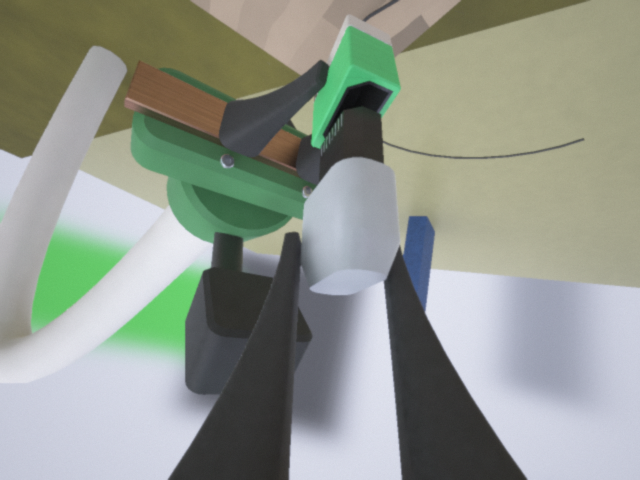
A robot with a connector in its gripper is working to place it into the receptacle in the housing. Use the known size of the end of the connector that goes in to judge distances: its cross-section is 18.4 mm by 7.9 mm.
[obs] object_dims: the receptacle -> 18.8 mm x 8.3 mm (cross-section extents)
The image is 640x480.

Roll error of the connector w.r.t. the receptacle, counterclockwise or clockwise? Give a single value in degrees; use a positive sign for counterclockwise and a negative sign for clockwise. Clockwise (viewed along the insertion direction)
-1
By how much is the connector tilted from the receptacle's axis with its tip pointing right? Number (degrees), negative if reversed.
2
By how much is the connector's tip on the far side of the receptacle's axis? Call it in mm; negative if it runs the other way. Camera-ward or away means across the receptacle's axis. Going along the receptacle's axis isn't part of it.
2.5
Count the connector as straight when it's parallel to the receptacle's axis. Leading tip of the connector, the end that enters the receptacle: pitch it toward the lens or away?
Away
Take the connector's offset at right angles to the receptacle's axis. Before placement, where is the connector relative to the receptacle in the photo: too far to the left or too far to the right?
It's too far to the left.
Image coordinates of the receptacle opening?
(352, 119)
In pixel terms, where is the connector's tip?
(346, 134)
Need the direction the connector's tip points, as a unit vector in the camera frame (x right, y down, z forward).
[0.03, -0.91, 0.42]
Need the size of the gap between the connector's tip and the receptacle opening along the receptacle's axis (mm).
1.9
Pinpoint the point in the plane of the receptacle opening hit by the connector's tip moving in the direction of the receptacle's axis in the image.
(345, 129)
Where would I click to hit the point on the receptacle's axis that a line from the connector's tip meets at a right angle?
(352, 125)
